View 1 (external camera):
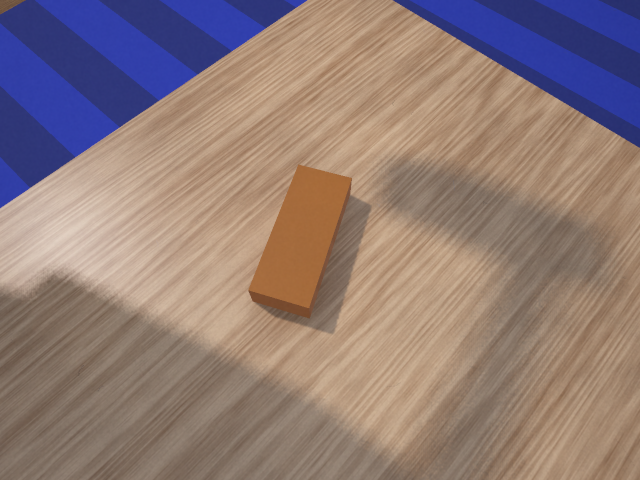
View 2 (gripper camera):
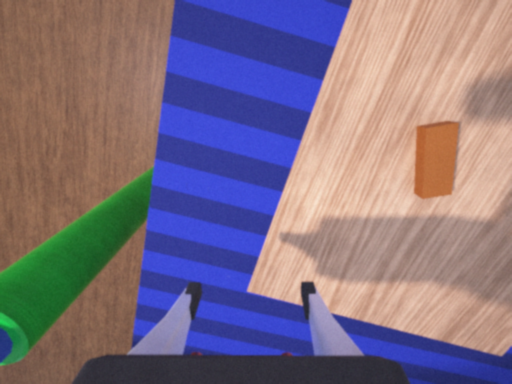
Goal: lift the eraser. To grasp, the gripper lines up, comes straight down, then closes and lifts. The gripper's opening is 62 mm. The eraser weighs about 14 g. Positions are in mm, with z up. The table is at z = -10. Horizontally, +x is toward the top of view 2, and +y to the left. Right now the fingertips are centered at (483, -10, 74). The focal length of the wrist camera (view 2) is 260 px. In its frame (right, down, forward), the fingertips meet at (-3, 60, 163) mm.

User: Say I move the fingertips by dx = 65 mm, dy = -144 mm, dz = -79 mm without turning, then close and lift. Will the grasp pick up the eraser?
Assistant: Yes.

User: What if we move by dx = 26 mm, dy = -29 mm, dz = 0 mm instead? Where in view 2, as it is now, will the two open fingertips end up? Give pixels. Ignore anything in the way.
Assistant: (248, 254) and (353, 253)

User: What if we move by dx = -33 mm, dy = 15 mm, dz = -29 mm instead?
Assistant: (194, 294) and (274, 294)

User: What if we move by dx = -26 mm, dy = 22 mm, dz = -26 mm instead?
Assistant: (183, 290) and (264, 290)

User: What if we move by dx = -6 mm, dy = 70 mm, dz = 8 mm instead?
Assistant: (86, 302) and (186, 302)

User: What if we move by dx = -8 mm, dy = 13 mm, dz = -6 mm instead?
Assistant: (185, 290) and (278, 290)

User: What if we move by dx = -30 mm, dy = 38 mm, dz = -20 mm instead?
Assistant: (160, 299) and (242, 299)

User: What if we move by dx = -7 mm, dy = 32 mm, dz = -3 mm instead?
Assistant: (155, 292) and (250, 291)
